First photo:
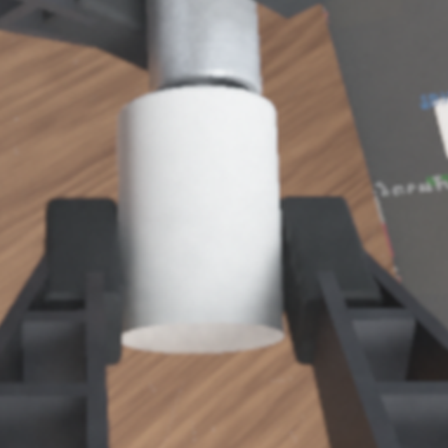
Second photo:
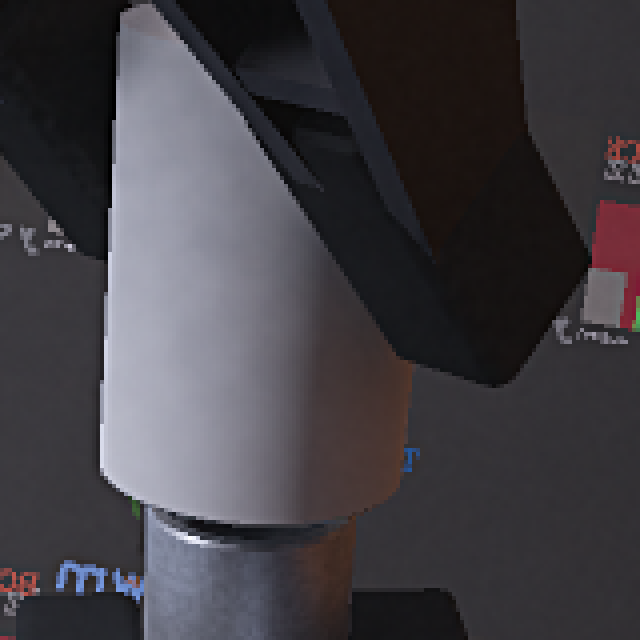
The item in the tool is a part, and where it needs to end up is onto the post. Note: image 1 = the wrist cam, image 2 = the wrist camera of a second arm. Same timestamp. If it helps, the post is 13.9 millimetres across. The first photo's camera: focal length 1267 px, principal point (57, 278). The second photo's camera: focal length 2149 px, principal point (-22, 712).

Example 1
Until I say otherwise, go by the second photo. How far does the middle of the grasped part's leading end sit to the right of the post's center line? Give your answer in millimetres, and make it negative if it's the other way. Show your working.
Leading end at (248, 470), post at (251, 503)
Gap along the axis ≈ 3.4 mm
Pushed straight on, it lands at (246, 518)
Its miss has a component of 3.9 px to the left
Scale that way ≈ 15.3 px/mm
Offset = 3.9 / 15.3 = 0.3 mm
Answer: -0.3

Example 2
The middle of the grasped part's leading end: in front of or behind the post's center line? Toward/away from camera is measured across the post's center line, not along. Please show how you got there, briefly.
The second photo: leading end at (248, 470), post at (251, 503)
The first photo: leading end at (195, 115), post at (204, 96)
Let g be the gap along the axis, d the offset away from the second photo's camera, and s the offset to the right in the second photo
s ≈ -0.3 mm
In the second photo it looks 2.1 mm out along the axis: 0.92 g + 0.4 d = 2.1
In the first photo it looks -1.3 mm across the axis (right is positive): 0.59 d - 0.8 s = -1.3
Solving: g = 3.4 mm, d = -2.6 mm
Answer: in front
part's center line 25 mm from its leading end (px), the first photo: (200, 313)
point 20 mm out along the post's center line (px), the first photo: (211, 248)
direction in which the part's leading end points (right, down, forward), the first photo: [0.00, -0.97, 0.23]
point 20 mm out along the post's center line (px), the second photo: (263, 205)
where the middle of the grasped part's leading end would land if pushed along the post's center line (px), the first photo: (194, 90)
